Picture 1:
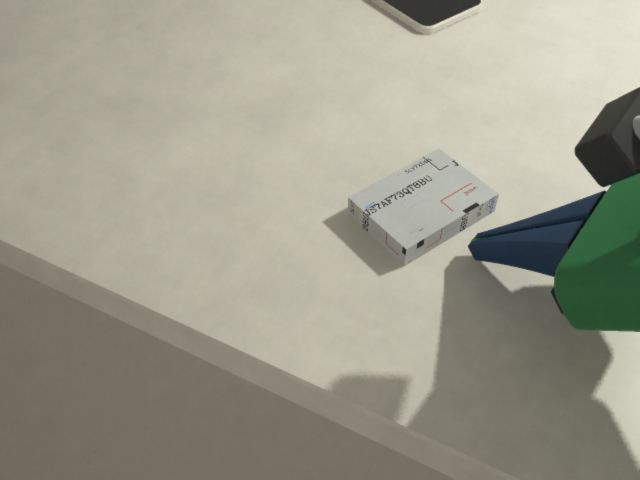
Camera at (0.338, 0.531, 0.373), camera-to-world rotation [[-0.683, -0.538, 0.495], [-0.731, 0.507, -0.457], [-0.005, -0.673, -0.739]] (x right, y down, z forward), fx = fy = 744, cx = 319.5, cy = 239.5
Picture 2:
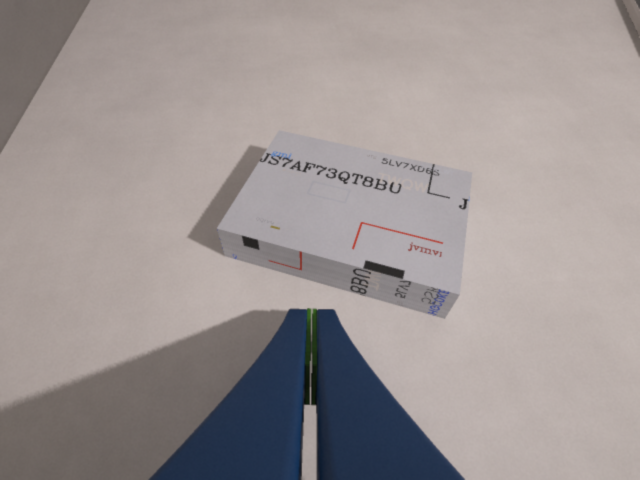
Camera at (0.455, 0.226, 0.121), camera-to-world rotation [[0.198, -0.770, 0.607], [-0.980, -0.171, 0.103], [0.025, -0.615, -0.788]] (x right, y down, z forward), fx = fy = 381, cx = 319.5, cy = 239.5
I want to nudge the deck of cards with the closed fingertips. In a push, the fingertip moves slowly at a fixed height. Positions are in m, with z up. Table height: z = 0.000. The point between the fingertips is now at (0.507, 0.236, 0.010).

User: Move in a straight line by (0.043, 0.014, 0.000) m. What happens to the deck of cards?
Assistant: It slides, and turns clockwise by about 20° (seen from above).

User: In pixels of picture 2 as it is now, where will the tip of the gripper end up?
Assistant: (300, 216)

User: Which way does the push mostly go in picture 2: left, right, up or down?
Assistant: up

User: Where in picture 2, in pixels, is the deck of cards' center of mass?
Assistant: (351, 213)
